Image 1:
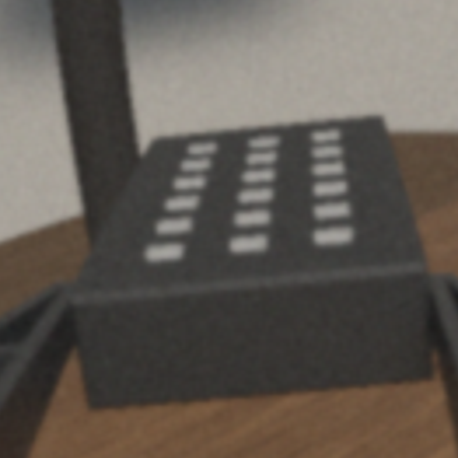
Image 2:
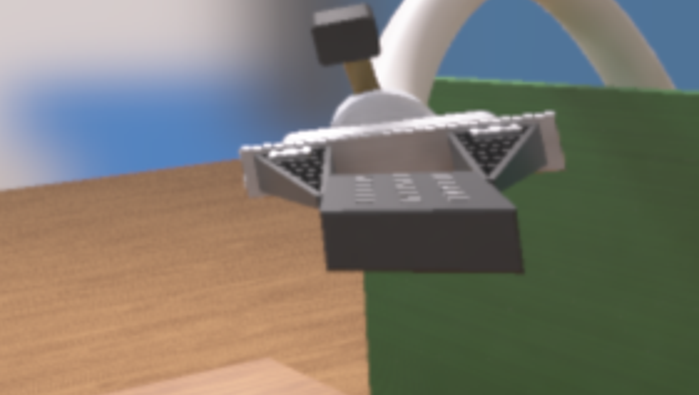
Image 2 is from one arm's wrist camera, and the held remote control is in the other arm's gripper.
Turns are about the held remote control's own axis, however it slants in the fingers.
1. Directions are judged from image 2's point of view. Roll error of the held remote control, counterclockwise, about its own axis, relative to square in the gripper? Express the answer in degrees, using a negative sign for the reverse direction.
-4
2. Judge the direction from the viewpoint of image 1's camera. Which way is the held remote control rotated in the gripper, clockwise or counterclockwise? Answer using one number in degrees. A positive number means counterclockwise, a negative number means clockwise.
4
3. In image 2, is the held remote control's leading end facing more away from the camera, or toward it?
toward
